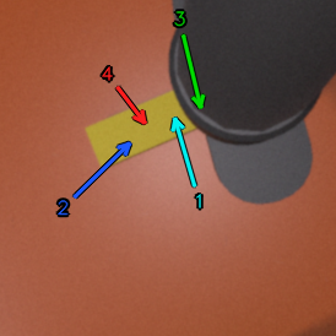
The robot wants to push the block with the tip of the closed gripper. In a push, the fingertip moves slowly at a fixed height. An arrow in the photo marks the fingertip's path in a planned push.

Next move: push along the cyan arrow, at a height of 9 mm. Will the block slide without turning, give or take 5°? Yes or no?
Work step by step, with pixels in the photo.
The push goes from (194, 185) to (175, 119).
In the photo, it goes mostly up.
The center of mass is at (147, 126).
The push's line passes right of the center of mass.
Pushing up, right of the center of mass, turns it counterclockwise.
Answer: No
